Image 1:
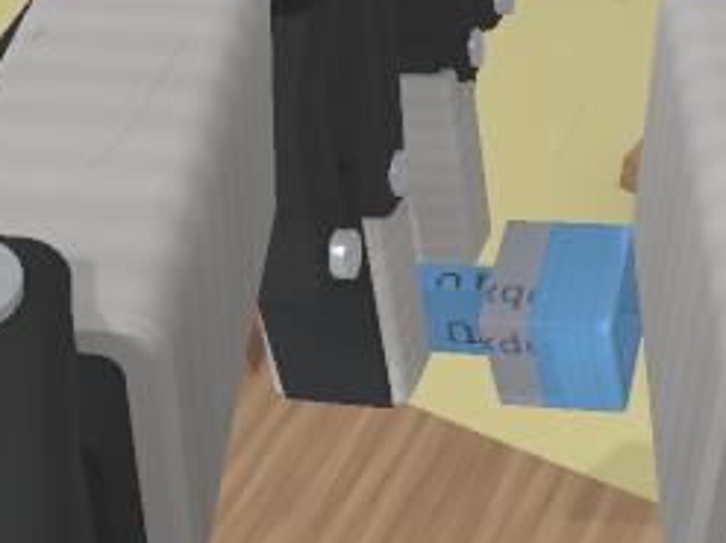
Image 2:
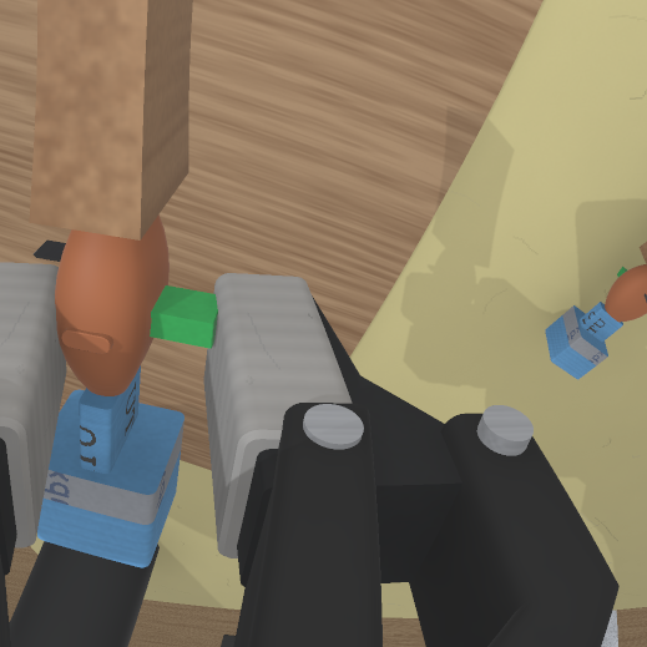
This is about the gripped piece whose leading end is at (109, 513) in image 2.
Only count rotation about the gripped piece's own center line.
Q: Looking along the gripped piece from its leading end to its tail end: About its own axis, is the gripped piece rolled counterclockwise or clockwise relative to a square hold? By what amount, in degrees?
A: counterclockwise, 15 degrees
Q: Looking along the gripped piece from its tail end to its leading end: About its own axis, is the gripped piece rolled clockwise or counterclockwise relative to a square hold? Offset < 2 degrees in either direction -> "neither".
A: clockwise
